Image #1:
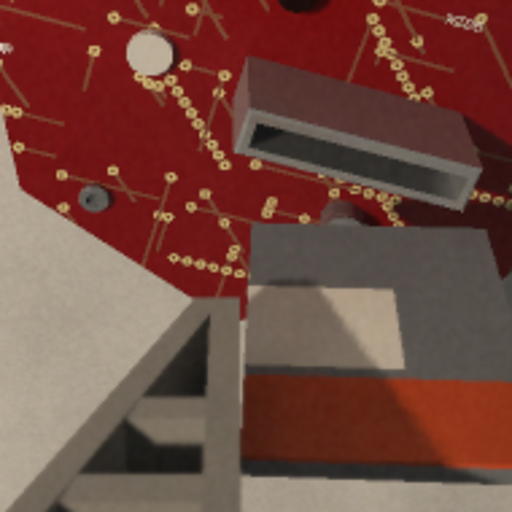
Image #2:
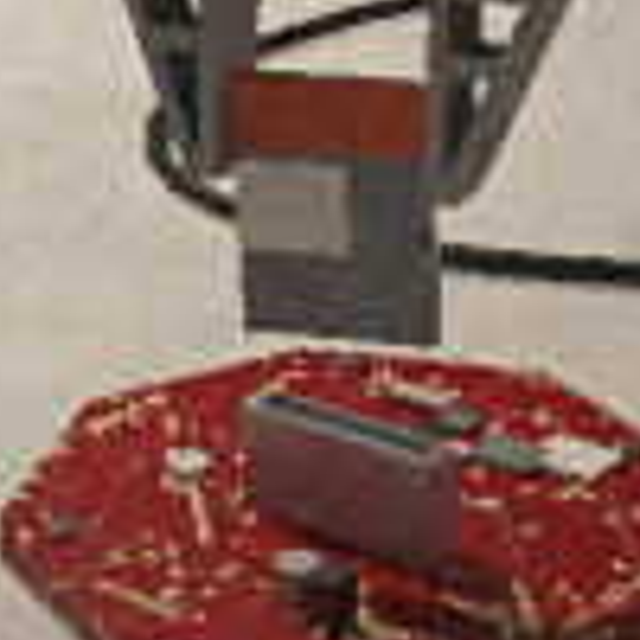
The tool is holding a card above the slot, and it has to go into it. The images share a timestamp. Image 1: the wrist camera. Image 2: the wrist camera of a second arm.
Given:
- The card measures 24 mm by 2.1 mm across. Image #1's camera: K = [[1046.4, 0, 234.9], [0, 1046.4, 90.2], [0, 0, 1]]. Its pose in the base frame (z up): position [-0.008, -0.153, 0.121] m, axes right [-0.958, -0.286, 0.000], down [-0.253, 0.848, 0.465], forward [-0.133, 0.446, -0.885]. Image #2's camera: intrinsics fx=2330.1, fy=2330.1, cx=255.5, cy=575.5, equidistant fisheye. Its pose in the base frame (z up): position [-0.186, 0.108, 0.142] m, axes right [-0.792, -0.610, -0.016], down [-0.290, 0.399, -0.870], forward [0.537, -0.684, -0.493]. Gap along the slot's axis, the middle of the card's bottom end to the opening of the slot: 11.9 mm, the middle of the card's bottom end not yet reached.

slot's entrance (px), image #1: [359, 162]
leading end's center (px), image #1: [367, 233]
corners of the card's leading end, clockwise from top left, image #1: [251, 221], [485, 227], [483, 244], [251, 238]
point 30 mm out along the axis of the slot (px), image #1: [395, 342]
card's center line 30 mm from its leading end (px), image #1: [393, 453]
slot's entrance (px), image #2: [347, 424]
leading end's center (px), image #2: [341, 337]
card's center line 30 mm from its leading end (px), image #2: [331, 92]
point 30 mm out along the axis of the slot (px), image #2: [347, 189]
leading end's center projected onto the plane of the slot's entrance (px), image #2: [341, 427]
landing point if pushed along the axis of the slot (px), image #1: [355, 171]
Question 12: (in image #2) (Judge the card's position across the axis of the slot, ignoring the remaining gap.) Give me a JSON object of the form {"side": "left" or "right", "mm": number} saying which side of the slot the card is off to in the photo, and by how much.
{"side": "left", "mm": 0.7}
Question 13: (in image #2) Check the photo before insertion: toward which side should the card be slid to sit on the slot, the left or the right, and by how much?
The right, 0.7 mm
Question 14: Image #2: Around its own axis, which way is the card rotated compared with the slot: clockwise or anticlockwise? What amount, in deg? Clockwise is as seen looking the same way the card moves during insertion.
anticlockwise, 17 degrees
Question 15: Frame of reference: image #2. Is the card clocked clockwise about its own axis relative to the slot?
no
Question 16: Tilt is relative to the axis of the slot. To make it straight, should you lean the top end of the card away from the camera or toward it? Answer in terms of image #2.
toward
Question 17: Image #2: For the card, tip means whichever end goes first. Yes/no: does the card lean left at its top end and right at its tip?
yes
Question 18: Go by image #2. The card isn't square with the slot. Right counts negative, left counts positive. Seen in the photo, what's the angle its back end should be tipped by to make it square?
-2°
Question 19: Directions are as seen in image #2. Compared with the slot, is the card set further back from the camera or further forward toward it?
Further forward
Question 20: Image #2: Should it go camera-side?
No.
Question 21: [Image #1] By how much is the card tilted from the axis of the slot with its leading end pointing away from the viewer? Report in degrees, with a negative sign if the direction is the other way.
1
